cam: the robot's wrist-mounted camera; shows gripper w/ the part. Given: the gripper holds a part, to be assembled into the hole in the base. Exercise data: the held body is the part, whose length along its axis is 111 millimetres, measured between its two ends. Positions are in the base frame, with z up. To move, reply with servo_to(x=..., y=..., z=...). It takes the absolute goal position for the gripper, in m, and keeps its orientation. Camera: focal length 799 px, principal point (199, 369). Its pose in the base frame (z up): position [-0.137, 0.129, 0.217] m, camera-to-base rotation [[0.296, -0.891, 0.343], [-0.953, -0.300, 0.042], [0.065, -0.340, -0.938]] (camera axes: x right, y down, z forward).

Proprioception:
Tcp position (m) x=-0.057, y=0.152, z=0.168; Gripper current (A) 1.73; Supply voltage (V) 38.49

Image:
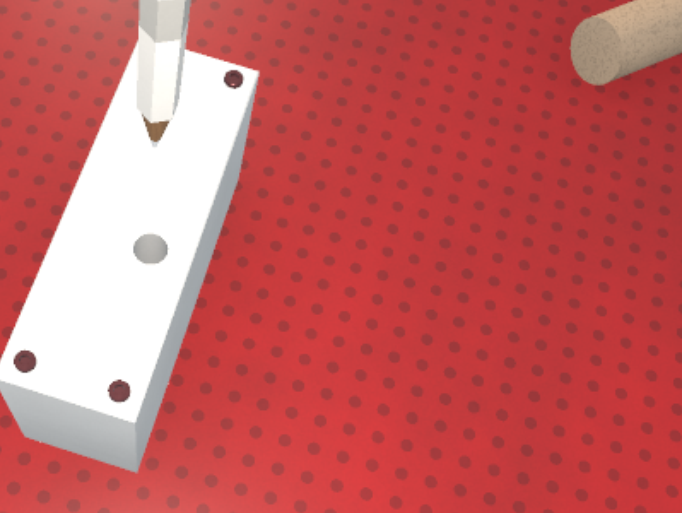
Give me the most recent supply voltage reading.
38.49 V
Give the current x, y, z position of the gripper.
x=-0.057, y=0.152, z=0.168
